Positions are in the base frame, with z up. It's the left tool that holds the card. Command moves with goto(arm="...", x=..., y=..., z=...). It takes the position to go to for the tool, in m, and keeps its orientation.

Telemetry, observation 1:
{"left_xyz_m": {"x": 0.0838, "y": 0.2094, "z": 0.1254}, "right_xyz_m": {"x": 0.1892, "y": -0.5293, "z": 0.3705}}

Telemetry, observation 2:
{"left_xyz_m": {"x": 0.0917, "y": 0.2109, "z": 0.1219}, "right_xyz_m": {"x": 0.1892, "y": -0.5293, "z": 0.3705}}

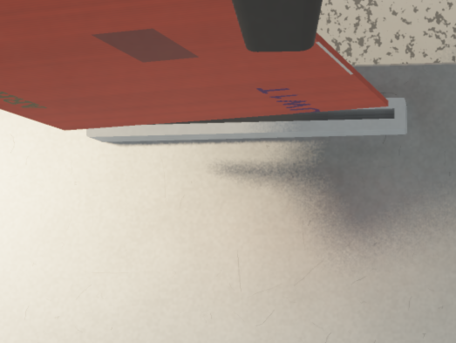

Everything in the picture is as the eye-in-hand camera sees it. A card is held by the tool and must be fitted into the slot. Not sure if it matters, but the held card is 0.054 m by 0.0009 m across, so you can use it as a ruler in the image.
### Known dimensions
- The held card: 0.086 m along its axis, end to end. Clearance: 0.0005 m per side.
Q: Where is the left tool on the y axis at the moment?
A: 0.2109 m

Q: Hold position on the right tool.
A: goto(arm="right", x=0.1892, y=-0.5293, z=0.3705)
